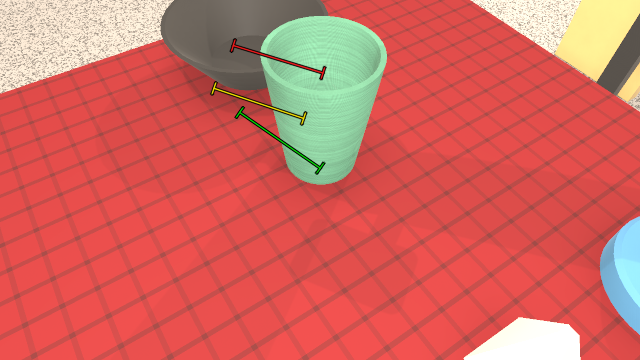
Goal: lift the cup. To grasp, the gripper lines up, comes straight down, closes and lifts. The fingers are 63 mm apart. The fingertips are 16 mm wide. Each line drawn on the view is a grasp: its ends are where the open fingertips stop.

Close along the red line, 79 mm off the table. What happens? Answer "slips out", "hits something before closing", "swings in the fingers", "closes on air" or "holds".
holds
